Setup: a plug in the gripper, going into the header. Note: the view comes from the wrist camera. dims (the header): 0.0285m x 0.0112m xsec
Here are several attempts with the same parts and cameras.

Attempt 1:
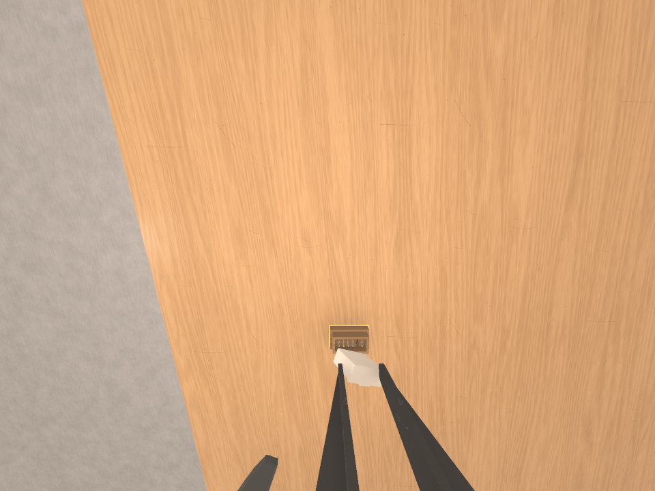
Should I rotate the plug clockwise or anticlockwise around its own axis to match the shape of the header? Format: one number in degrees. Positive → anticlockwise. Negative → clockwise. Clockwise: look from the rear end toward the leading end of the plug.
24.1
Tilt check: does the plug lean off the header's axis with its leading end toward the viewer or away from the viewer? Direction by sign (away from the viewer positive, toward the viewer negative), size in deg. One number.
-5.7
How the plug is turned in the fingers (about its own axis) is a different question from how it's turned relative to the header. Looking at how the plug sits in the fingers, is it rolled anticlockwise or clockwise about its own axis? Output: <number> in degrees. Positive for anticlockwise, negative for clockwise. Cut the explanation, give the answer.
-24.2
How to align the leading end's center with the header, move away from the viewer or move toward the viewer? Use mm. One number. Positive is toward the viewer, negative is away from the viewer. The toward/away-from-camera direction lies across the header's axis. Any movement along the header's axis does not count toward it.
-4.3
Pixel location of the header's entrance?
x=350, y=345
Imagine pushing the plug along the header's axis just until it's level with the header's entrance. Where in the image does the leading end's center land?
x=346, y=341
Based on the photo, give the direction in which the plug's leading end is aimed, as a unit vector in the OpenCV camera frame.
[-0.44, -0.05, 0.90]

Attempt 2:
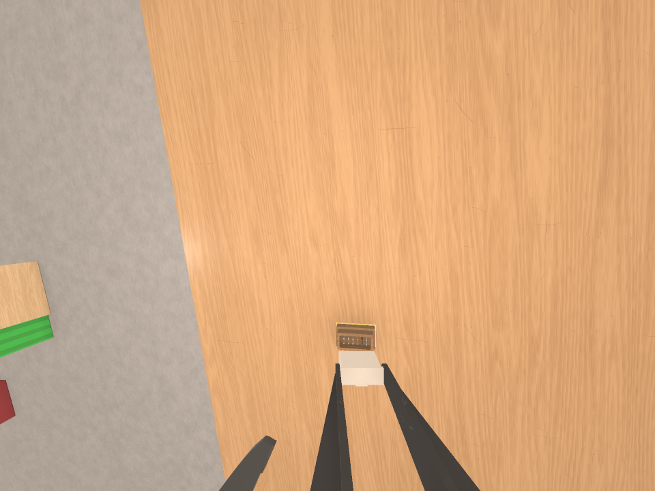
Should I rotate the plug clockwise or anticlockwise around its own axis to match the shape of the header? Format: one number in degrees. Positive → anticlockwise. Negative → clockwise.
0.0
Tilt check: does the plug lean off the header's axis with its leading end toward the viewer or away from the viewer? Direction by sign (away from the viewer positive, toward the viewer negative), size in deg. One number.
-0.5
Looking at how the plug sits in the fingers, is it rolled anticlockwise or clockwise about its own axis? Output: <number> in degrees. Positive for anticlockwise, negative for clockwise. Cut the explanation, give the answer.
0.0
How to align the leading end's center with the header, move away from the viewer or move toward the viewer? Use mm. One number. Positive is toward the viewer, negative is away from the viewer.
0.5
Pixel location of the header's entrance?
x=355, y=342
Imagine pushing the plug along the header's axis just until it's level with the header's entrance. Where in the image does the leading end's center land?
x=357, y=343
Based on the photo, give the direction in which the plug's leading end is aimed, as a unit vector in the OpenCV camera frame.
[0.00, 0.00, 1.00]

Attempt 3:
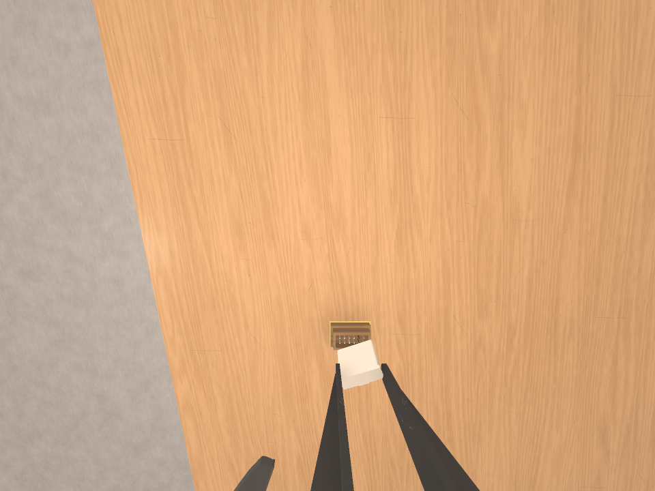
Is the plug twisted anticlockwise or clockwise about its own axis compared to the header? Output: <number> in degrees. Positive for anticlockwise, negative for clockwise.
22.8
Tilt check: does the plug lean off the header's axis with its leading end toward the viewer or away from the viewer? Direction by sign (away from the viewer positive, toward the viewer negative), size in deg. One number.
-23.9
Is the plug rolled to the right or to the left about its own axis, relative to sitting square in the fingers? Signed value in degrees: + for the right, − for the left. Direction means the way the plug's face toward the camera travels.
-22.4
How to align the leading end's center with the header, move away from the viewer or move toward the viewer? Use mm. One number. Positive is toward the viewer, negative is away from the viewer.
-1.6
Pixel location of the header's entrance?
x=352, y=341
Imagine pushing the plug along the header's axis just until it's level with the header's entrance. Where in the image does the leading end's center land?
x=353, y=339
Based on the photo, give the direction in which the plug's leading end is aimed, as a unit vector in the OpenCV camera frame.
[-0.04, -0.41, 0.91]
